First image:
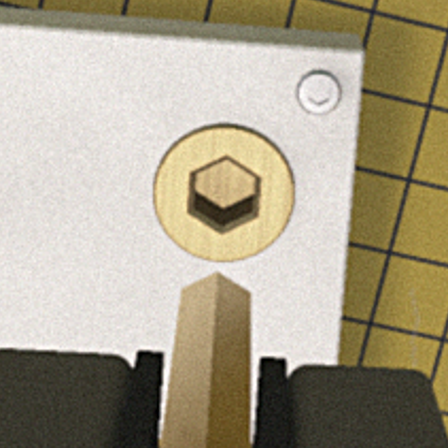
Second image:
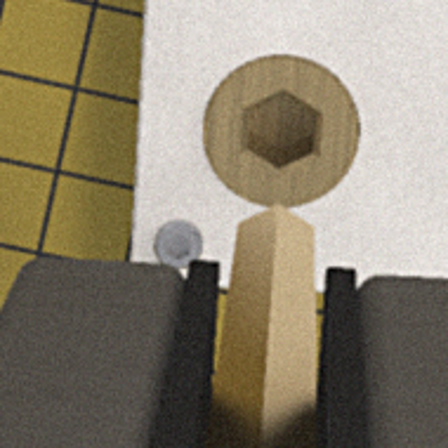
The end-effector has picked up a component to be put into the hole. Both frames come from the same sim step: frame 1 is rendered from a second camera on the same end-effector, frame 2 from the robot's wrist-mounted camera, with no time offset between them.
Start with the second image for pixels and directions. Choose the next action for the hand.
It's lined up and straight, so guide it straight in.
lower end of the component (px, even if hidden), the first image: (215, 307)
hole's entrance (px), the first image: (224, 195)
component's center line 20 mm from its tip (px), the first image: (209, 384)
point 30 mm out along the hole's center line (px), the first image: (219, 269)
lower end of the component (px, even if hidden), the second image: (275, 244)
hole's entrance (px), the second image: (281, 133)
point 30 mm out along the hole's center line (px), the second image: (275, 210)
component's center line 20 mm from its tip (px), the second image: (269, 323)
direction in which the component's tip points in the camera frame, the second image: [-0.10, -0.18, 0.98]
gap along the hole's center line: 41.6 mm
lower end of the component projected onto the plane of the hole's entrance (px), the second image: (283, 131)
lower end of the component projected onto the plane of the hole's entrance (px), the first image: (222, 197)
